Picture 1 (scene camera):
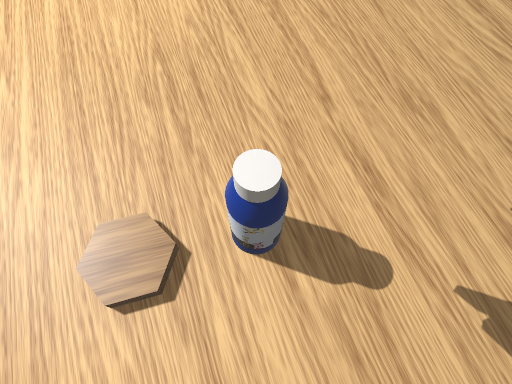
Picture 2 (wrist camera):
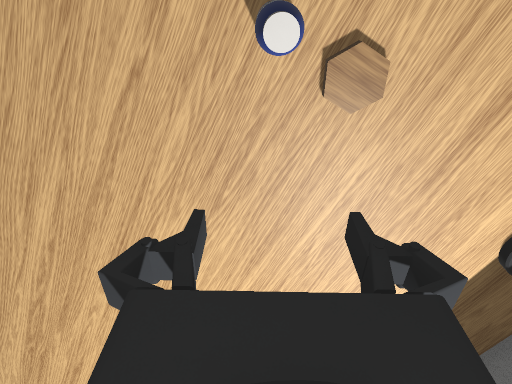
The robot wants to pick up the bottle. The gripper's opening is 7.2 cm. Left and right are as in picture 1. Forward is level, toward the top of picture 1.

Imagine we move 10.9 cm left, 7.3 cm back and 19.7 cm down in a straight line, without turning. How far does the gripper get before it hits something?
All the way
